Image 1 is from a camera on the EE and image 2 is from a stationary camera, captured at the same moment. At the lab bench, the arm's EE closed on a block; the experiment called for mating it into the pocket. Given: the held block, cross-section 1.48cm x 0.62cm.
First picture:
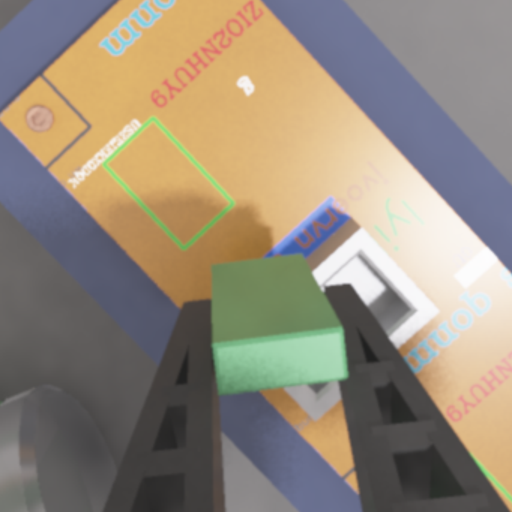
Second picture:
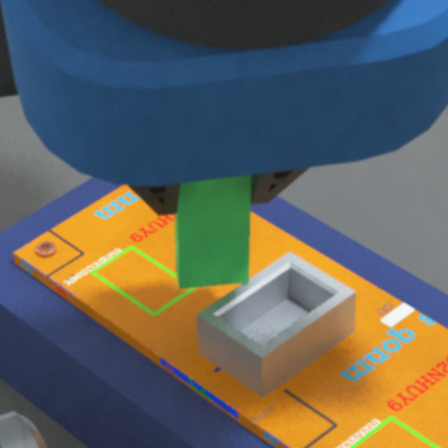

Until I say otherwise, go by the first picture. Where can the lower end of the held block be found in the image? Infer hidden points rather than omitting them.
(258, 276)
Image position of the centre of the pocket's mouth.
(338, 325)
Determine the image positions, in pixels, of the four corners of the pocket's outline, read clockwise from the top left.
(264, 341), (360, 254), (412, 310), (316, 396)
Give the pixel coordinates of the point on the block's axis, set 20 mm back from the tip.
(268, 313)
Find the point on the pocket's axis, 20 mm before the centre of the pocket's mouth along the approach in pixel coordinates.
(356, 369)
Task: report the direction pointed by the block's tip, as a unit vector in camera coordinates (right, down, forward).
[-0.04, -0.09, 0.99]
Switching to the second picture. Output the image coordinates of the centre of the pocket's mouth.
(276, 302)
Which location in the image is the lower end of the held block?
(211, 277)
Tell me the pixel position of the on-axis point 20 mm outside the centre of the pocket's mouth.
(274, 228)
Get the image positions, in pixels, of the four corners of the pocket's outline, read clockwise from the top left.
(217, 313), (290, 264), (334, 292), (261, 343)
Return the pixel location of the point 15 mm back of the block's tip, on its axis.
(212, 223)
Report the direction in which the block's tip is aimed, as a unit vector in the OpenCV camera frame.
[0.06, 0.73, 0.68]
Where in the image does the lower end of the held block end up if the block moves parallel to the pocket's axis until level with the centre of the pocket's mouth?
(212, 279)
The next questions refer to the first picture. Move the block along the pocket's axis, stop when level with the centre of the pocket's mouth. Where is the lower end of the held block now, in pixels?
(258, 275)
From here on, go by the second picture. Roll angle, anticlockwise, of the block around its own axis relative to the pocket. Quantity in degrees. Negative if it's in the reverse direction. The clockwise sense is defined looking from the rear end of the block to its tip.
-36
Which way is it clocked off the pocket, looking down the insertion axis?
Clockwise
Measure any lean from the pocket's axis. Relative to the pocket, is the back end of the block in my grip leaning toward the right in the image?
Yes
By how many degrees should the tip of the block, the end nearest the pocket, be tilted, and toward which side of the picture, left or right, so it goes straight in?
2° to the right
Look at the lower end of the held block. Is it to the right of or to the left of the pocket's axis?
Left
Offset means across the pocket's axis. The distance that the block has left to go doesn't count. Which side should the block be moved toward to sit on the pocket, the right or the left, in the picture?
right
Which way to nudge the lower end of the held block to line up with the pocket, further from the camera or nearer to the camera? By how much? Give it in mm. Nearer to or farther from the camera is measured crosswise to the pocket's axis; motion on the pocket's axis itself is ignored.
Nearer, 8.2 mm
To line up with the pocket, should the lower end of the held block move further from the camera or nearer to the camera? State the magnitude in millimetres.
Nearer, 8.2 mm
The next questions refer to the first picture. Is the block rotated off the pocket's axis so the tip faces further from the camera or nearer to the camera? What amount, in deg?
Nearer, 1°
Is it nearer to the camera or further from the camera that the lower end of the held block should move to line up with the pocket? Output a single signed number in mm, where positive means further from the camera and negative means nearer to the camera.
11.5
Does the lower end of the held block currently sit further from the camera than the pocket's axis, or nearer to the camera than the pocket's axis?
Nearer
